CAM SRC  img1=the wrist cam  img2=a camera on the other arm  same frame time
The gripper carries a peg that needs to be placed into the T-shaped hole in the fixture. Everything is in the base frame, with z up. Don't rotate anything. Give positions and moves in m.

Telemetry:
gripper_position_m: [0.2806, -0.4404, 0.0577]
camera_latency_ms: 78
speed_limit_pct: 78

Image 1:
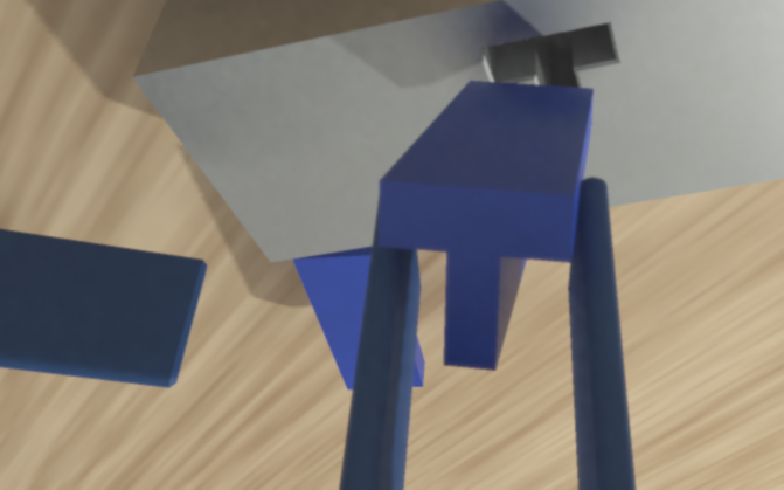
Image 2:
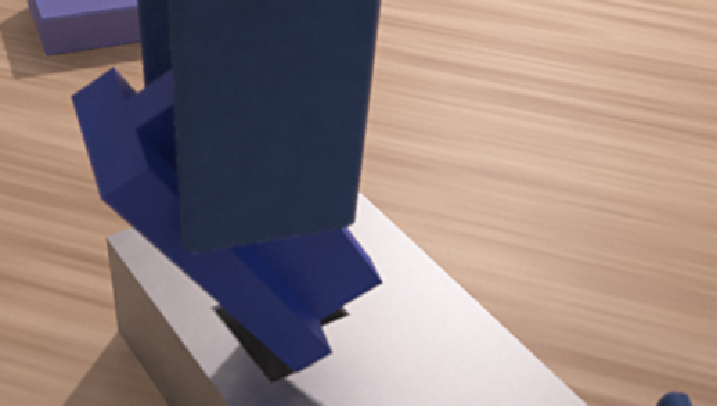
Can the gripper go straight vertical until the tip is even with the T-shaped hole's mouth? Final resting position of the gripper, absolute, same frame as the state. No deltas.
[0.2806, -0.4404, 0.0498]
